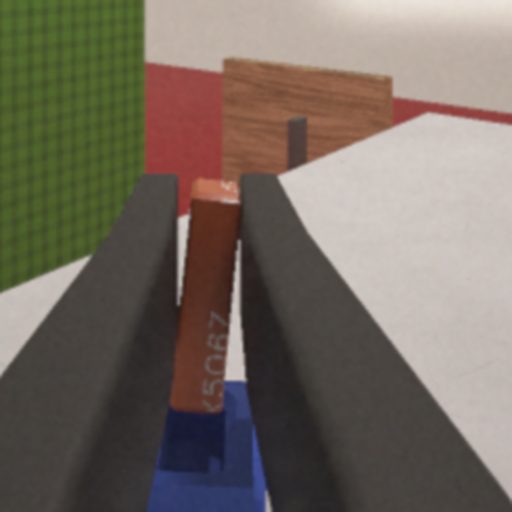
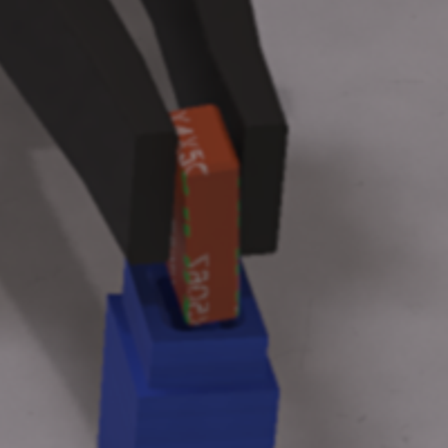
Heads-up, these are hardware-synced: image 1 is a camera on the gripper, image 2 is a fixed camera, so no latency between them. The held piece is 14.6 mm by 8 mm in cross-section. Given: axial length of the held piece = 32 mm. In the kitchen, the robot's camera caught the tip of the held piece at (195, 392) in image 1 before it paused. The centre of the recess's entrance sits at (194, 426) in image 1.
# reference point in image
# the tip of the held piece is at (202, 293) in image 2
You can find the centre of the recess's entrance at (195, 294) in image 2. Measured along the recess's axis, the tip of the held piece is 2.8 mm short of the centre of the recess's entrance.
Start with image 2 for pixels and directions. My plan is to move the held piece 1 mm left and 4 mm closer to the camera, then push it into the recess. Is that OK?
Not yet. That move goes the wrong way. Tilt the held piece's top 4 degrees right and 10 degrees farther from the camera, pivoting on its lower end. Twist it 3 degrees clockwise, as seen from its top. Move the held piece 1 mm left and 4 mm farther from the camera. Then push it straight in.
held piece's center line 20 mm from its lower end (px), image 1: (209, 260)
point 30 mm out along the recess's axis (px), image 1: (194, 230)
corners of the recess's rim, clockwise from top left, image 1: (168, 393), (226, 395), (223, 465), (156, 462)
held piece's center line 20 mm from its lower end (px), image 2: (201, 195)
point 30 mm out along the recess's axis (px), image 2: (209, 127)
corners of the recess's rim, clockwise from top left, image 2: (156, 267), (216, 264), (236, 322), (174, 325)
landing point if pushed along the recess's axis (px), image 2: (201, 308)
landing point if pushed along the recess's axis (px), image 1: (195, 410)
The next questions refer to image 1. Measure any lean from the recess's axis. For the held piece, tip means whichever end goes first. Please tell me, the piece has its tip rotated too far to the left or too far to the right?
Too far to the left.
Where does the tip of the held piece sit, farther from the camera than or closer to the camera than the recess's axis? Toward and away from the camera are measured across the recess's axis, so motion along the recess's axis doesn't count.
farther
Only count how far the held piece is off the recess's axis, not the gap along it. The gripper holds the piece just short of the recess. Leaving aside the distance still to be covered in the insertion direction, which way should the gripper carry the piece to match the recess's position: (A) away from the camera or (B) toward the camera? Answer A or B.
B
